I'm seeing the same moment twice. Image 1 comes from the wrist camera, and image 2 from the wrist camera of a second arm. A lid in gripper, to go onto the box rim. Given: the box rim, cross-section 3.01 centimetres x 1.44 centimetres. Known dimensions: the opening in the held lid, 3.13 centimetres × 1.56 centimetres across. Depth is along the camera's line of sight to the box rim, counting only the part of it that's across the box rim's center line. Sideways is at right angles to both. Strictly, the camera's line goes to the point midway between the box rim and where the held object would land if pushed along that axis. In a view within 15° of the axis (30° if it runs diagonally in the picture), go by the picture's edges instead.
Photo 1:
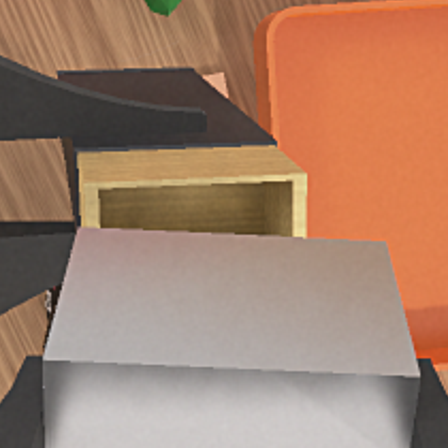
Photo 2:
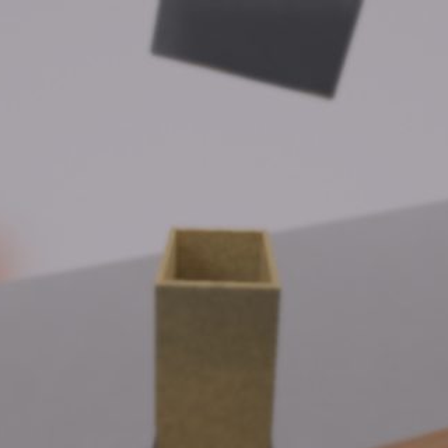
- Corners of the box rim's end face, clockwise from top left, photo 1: (84, 183), (306, 173), (305, 275), (88, 287)
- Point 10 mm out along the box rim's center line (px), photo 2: (220, 176)
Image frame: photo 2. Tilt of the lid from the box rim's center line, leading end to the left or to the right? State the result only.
Left
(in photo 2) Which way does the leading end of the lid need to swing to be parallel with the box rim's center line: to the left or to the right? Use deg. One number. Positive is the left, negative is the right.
-12
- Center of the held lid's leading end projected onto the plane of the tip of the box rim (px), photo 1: (198, 250)
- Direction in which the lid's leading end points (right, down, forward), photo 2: [-0.22, 0.82, 0.53]
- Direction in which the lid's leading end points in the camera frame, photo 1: [0.01, -0.47, 0.88]
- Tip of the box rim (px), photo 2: (218, 253)
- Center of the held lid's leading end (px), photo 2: (248, 48)
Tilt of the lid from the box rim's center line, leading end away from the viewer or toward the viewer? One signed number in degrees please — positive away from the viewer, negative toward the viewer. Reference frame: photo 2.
9
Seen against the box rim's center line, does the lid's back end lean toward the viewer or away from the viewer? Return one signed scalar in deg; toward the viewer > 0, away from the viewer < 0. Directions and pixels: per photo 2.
9
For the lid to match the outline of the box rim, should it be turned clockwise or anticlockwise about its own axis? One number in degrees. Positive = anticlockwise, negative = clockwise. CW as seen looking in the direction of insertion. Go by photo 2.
2
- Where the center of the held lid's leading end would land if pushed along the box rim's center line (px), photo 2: (240, 253)
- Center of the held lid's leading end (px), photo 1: (228, 306)
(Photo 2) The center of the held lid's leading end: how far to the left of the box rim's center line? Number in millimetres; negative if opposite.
-2.8
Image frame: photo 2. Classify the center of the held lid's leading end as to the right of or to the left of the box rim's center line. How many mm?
Right, 2.8 mm
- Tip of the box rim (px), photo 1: (198, 230)
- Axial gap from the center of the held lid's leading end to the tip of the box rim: 25.0 mm
